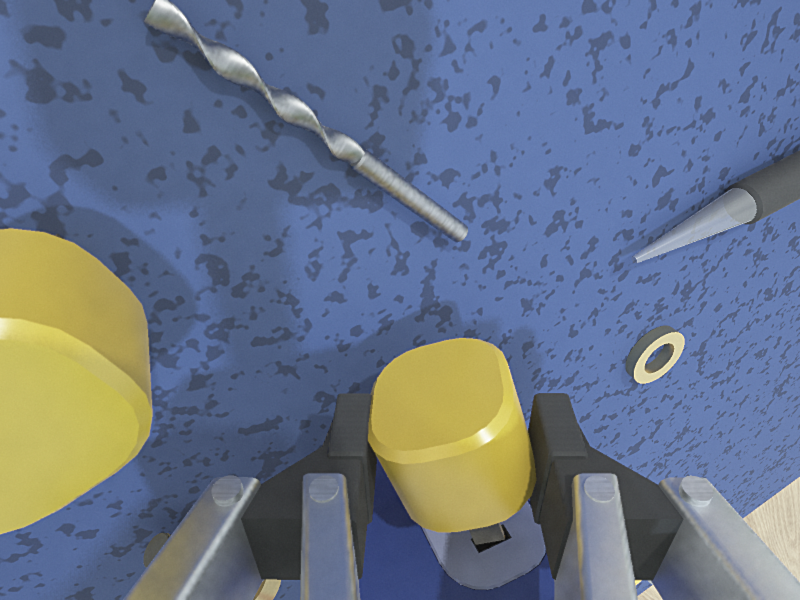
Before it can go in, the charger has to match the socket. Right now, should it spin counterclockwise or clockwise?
counterclockwise

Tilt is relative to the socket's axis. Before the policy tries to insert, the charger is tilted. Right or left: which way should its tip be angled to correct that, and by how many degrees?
Left, 18 degrees

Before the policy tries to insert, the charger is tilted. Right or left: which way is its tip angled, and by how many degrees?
Right, 18 degrees

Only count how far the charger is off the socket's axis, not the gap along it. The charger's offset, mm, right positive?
2.2 mm

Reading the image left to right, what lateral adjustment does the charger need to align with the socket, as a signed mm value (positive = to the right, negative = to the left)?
-2.2 mm

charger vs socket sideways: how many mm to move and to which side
2.2 mm, left

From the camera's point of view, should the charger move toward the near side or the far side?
Toward the far side.
